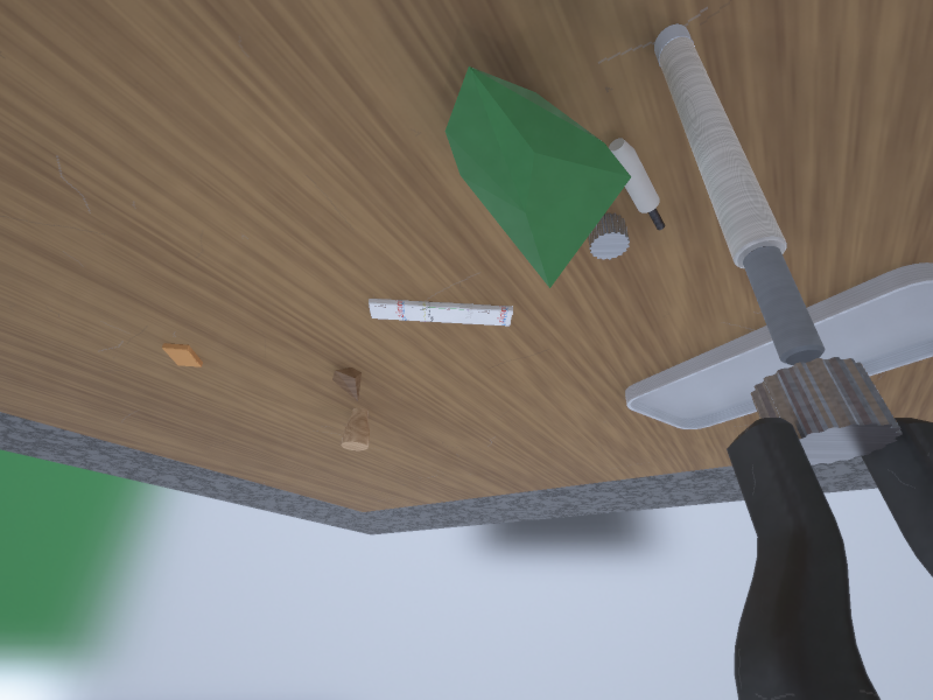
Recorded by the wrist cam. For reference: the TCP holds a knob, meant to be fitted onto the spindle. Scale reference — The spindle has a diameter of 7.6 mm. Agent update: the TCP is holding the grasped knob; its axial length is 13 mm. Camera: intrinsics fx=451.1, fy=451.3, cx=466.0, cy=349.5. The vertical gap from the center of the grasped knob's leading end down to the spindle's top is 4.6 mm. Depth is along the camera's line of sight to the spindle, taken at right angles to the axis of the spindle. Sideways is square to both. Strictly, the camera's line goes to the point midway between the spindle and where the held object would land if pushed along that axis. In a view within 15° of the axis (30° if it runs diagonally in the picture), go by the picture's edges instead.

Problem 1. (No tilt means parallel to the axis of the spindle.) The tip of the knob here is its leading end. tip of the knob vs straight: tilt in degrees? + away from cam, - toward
+2°
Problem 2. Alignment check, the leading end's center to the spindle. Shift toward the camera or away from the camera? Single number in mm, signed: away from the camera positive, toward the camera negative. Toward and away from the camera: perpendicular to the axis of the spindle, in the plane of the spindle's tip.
-1.8
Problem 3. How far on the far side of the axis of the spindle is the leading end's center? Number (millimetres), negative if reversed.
1.8
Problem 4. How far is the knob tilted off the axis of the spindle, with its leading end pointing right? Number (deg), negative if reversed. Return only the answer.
-4
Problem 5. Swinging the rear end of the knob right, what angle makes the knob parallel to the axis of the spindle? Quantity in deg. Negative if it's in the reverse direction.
-4
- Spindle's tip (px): (803, 357)
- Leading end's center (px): (804, 383)
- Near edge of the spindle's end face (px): (800, 351)
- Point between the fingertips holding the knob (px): (822, 428)
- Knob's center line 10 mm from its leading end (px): (827, 430)
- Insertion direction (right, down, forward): [0.03, -0.85, 0.52]
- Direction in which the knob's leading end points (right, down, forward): [0.00, -0.82, 0.58]
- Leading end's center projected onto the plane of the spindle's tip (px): (796, 363)
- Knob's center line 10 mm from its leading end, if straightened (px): (823, 431)
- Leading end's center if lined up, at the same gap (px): (812, 378)
